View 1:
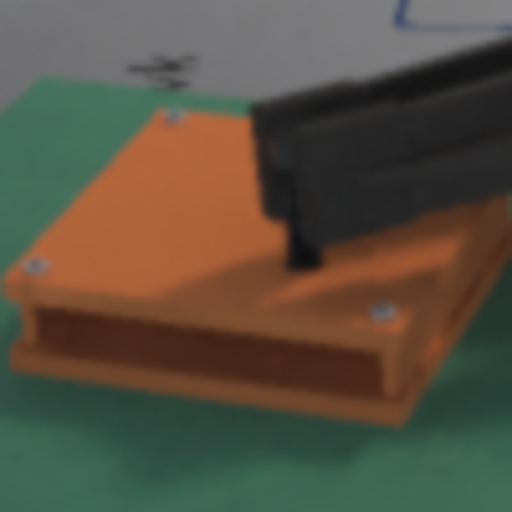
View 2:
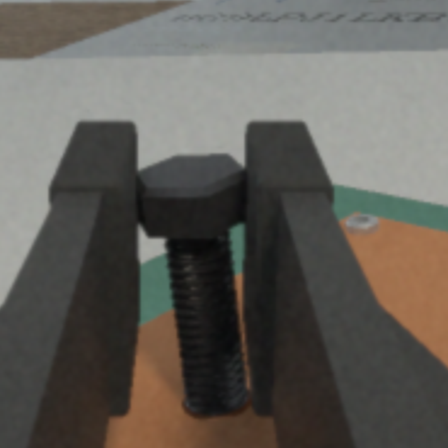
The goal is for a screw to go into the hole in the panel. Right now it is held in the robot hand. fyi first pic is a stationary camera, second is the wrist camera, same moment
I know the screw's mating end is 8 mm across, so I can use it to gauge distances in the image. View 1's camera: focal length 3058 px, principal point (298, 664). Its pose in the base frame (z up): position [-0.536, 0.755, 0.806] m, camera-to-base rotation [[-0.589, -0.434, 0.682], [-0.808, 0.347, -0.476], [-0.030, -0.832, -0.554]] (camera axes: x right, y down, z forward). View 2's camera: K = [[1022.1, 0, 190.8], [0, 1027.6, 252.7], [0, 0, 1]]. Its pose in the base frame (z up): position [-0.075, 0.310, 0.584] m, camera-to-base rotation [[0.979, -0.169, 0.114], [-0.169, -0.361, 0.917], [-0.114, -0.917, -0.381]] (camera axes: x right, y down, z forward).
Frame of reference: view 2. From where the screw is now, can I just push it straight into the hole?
Yes. It's lined up and straight, so push it straight in.
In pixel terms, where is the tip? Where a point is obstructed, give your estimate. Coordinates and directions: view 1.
(304, 263)
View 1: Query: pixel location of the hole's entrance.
(304, 264)
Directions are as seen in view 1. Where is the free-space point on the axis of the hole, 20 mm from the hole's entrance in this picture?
(301, 177)
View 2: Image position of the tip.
(217, 400)
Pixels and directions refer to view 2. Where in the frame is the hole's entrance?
(217, 401)
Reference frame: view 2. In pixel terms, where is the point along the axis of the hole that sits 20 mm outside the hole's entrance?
(199, 250)
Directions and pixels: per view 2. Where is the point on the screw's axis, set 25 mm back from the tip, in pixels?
(193, 208)
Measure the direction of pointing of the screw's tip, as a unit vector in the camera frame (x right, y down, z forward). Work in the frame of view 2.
[0.12, 0.91, 0.39]
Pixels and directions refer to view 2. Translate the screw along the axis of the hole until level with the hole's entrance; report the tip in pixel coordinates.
(217, 401)
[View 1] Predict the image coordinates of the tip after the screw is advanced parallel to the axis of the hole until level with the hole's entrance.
(304, 264)
